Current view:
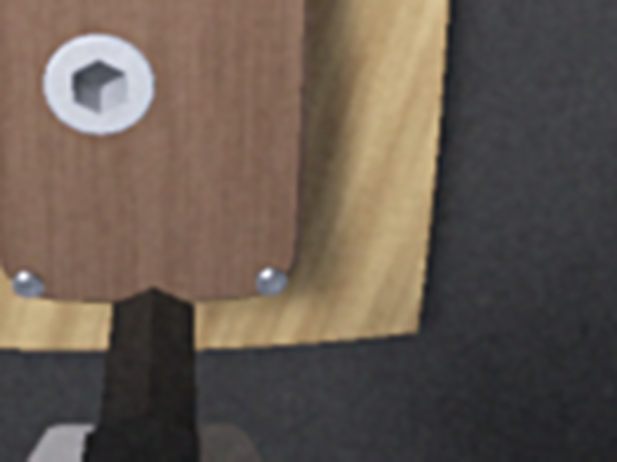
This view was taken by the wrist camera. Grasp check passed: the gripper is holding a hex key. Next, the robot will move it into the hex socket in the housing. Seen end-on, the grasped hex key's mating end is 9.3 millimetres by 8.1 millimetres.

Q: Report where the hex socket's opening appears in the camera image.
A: [99, 87]

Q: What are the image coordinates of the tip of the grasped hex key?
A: [153, 319]

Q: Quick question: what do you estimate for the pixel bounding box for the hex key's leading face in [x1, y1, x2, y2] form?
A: [118, 290, 189, 347]

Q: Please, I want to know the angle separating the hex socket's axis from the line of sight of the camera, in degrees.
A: 24.4 deg

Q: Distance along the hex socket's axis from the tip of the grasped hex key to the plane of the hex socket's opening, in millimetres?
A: 61 mm

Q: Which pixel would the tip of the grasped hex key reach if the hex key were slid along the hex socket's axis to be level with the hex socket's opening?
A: [146, 82]

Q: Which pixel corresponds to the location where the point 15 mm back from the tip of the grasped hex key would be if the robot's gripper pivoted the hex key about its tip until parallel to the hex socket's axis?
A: [157, 415]

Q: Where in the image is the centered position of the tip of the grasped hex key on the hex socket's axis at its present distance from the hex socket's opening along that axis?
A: [81, 325]

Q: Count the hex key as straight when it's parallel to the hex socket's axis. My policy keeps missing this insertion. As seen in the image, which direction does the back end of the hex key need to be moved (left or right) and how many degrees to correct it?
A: Right, 2.5 degrees

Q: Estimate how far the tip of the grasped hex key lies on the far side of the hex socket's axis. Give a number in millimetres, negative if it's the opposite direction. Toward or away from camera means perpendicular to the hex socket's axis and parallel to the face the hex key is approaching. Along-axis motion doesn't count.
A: -1

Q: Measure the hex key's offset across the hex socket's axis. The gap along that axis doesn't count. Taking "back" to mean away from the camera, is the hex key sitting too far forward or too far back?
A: too far forward
